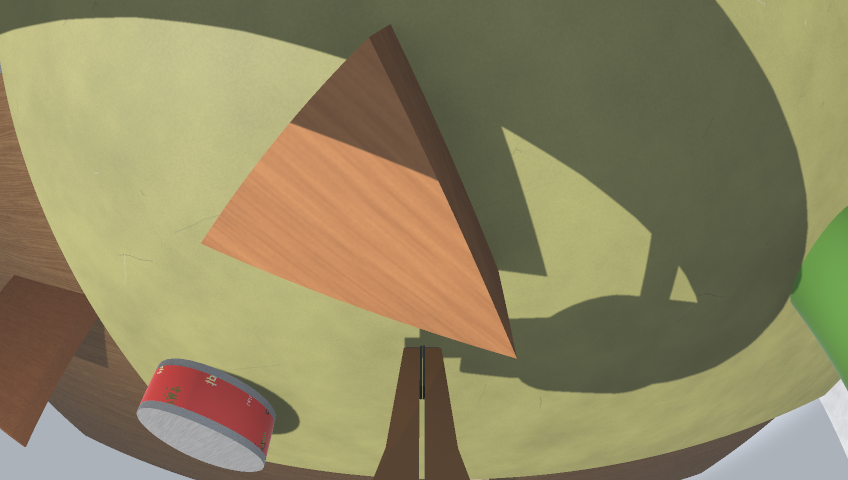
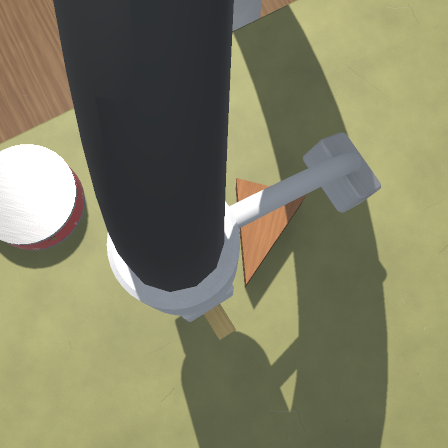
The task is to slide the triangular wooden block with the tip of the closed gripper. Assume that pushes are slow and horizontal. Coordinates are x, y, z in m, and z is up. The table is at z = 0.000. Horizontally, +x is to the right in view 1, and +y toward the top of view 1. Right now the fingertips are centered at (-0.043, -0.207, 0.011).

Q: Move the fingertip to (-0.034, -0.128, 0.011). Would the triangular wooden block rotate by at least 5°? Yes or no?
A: Yes
